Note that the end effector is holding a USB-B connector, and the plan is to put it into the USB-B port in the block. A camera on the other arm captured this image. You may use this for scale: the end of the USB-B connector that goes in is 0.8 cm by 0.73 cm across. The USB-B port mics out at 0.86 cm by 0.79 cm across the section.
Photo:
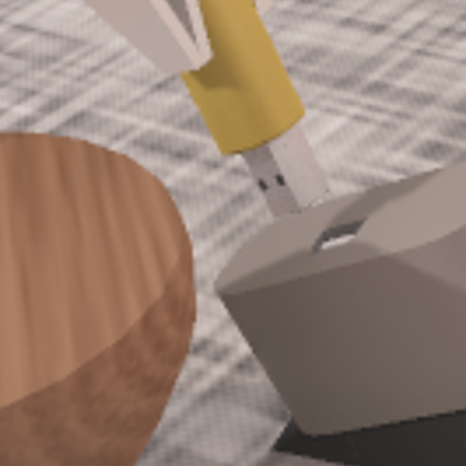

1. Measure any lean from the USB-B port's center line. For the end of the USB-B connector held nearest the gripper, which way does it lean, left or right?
right
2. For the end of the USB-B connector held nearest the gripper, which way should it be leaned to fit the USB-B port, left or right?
left
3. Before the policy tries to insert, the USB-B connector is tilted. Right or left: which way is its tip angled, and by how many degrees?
Left, 3 degrees
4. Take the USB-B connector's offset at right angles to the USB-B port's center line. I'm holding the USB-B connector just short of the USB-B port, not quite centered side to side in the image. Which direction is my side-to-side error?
Leftward.
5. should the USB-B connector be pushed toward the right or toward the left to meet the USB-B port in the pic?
toward the right
